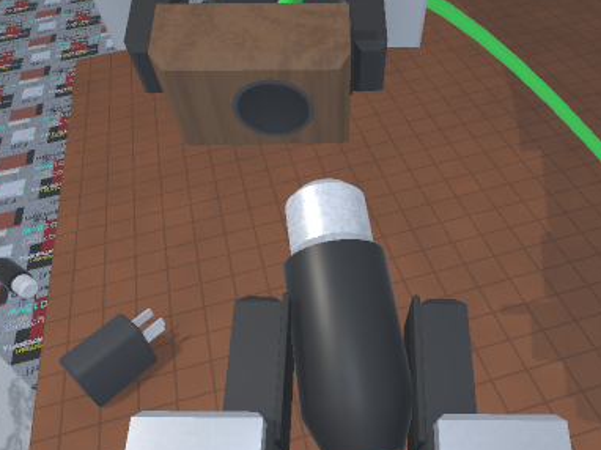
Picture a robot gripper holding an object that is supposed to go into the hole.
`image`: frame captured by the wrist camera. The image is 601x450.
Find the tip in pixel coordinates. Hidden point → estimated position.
(323, 194)
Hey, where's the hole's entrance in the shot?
(273, 109)
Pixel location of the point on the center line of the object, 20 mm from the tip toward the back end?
(340, 295)
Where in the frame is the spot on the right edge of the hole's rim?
(309, 111)
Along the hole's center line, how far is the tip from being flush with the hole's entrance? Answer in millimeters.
26.2 mm
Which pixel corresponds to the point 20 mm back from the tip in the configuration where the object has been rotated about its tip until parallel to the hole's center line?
(325, 295)
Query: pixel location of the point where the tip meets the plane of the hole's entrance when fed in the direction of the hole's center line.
(321, 85)
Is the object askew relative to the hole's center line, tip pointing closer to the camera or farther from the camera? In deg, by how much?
1° closer
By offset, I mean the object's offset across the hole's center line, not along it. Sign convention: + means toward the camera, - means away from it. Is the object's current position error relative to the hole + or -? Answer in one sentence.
The error is +.
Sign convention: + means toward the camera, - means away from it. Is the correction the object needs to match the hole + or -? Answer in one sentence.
The correction is -.
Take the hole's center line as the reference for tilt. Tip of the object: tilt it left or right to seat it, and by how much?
Right by 7°
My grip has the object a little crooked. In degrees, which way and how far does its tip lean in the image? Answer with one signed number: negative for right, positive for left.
7°
